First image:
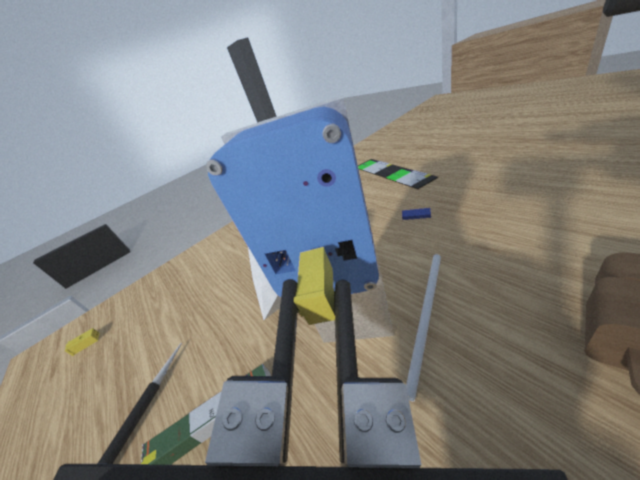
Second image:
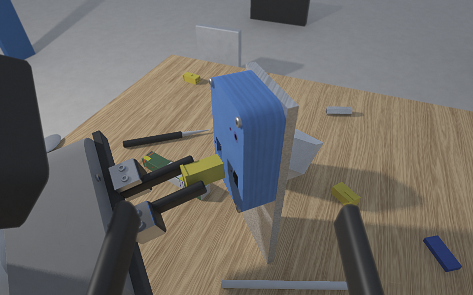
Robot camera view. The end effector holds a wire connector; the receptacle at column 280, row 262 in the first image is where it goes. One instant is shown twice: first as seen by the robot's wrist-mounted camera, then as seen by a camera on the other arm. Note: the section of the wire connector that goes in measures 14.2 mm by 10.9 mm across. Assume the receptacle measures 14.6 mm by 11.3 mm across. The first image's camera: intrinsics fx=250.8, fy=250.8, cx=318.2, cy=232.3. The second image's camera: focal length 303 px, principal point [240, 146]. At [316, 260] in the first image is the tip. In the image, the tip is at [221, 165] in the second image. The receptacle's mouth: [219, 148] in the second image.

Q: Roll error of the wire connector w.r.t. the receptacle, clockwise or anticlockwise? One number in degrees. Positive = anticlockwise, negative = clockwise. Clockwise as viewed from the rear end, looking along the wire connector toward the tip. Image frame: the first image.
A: +2
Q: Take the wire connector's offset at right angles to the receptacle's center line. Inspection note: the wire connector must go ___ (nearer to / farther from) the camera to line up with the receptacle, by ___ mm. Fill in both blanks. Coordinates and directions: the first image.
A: Farther from, 10.6 mm
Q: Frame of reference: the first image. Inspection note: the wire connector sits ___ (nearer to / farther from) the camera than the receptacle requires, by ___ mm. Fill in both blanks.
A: Nearer to, 10.6 mm
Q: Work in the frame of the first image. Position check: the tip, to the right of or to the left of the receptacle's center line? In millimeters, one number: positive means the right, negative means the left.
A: +16.7
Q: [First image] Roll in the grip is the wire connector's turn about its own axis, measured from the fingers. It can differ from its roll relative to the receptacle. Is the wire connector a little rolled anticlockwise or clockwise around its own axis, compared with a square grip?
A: Anticlockwise
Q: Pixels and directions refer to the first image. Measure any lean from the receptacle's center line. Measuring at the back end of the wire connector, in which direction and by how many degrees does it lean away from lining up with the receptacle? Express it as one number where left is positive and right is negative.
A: -4°
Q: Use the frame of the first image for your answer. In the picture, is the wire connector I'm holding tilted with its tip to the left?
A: Yes
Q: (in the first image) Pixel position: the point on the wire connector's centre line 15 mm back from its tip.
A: [316, 285]
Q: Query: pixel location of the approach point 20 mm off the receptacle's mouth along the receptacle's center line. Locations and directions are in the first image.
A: [271, 294]
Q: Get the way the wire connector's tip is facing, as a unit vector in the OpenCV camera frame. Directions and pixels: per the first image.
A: [0.00, -0.60, 0.80]
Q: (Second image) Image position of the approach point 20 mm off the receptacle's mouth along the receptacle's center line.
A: [193, 155]
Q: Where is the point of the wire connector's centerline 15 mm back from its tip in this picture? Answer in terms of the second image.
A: [201, 172]
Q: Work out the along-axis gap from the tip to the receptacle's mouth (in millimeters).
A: 5.2
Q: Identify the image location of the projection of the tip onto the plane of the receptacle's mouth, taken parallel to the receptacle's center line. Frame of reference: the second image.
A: [228, 163]
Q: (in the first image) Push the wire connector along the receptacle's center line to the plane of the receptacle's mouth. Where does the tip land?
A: [317, 253]
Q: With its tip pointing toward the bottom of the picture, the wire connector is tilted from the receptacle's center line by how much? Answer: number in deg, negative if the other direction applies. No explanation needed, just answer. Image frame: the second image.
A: -4
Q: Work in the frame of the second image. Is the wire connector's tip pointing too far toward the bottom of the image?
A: No
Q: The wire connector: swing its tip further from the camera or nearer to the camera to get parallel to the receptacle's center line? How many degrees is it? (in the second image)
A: 1° nearer
